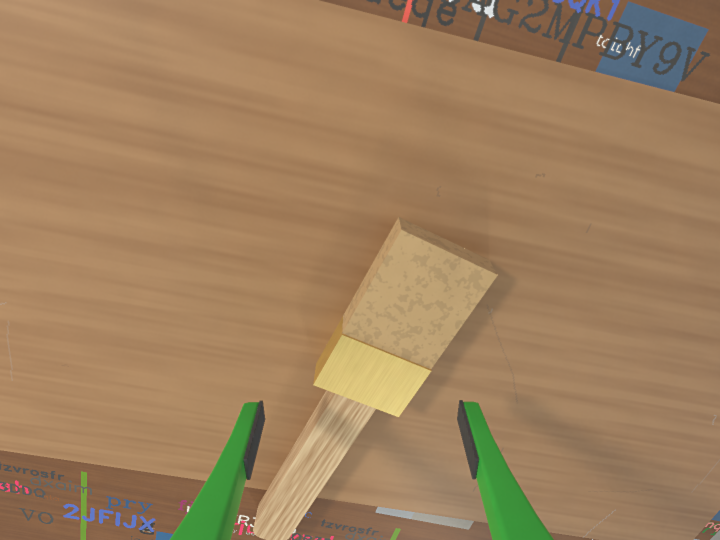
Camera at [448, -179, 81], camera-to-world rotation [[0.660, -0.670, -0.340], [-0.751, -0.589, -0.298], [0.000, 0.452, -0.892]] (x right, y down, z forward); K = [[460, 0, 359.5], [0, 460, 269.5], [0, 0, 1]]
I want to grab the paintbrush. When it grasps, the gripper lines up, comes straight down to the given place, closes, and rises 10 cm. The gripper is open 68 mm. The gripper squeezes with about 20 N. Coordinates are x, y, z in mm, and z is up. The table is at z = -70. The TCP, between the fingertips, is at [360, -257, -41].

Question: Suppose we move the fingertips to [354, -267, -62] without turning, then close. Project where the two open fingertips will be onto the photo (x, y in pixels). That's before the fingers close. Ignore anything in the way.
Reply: [285, 393] and [453, 392]

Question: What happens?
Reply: It's held firmly, and lifts cleanly.
